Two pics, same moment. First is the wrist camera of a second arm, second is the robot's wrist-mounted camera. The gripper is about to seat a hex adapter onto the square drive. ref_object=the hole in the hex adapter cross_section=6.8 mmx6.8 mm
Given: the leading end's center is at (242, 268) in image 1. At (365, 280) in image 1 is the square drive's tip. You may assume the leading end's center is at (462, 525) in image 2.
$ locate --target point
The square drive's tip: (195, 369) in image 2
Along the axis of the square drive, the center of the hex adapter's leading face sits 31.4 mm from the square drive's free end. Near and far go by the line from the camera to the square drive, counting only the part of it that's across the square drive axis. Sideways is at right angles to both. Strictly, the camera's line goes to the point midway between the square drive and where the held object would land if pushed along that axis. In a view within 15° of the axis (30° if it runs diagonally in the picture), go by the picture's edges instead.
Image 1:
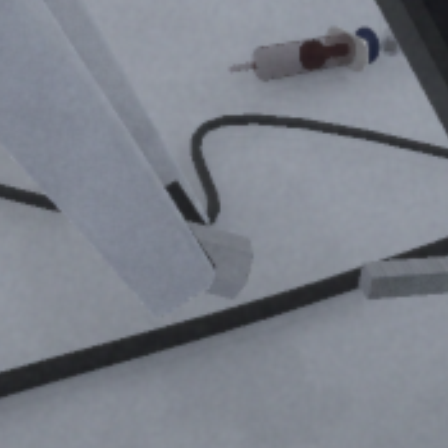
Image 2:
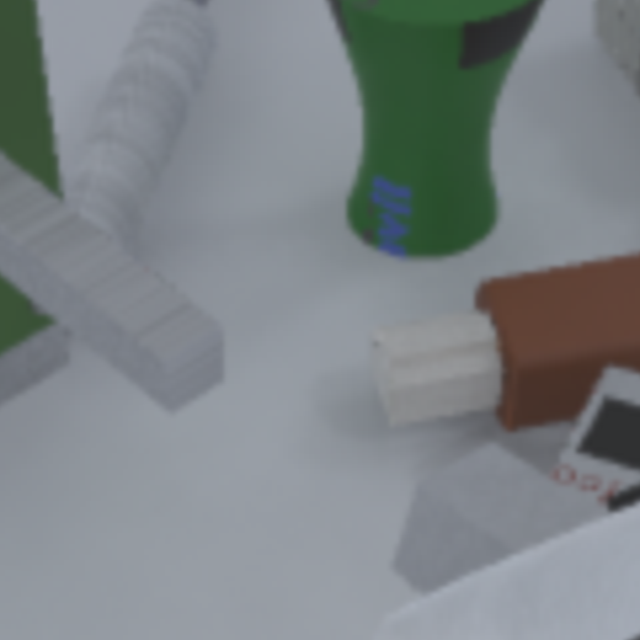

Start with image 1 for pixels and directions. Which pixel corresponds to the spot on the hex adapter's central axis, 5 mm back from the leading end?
(222, 263)

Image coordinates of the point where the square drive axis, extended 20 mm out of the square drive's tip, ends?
(286, 286)

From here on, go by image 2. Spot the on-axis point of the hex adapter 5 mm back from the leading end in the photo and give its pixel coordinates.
(502, 553)

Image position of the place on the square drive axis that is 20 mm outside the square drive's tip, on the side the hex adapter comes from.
(354, 498)

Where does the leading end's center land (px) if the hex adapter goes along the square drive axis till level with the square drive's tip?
(194, 314)

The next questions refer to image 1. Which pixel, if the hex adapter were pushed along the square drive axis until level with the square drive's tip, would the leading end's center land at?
(369, 260)

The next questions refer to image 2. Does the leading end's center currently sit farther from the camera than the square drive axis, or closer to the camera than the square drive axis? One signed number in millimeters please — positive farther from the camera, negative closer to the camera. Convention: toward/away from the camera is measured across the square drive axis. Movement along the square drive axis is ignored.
-4.6

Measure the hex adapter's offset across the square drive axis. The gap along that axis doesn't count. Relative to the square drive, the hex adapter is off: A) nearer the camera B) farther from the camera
A

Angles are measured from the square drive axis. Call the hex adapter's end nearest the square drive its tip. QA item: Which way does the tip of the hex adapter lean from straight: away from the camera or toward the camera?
The tip leans 17° away from the camera.

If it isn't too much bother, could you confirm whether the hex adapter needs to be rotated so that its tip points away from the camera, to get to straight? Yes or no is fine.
No

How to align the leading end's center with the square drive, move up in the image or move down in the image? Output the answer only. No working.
down

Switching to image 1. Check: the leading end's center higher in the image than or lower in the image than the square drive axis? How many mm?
higher, 4.6 mm
